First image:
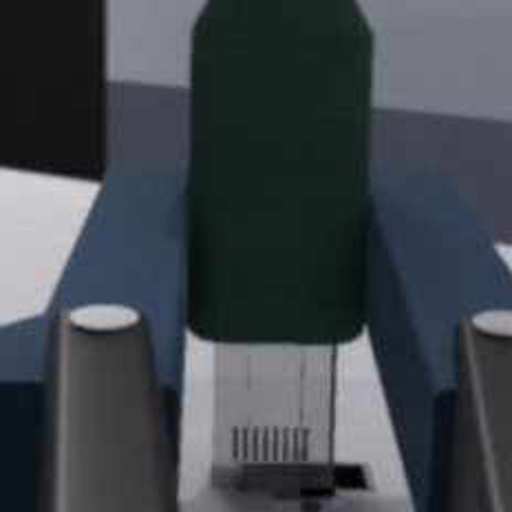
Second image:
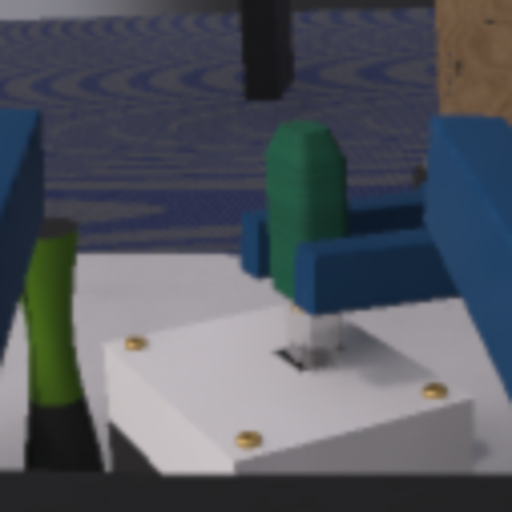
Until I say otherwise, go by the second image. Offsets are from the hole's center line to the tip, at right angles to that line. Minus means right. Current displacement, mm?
-2 mm
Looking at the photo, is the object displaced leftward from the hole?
No
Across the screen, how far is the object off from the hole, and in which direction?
2 mm to the right
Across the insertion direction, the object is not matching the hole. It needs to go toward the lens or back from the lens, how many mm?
Back from the lens, 3 mm.
